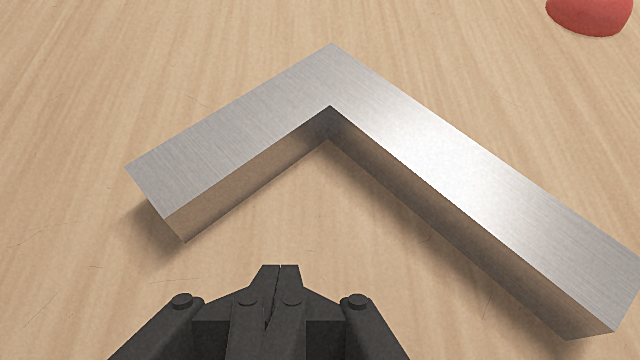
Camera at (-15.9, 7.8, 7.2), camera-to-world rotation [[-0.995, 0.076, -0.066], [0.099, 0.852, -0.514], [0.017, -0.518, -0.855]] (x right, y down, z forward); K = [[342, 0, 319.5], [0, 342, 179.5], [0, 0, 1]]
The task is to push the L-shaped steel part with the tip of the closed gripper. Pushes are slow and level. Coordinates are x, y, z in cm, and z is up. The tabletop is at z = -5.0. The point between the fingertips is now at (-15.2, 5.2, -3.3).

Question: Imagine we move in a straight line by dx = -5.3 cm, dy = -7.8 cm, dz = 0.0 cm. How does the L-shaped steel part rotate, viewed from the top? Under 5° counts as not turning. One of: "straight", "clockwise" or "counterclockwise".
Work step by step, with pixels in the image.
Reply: The push goes from (280, 289) to (396, 91).
In the image, it goes mostly up.
The center of mass is at (363, 161). Projected to the push's height, it's at (365, 152).
The push's line passes through the center of mass.
Pushing up, through the center of mass, slides it with almost no turn.
Answer: straight
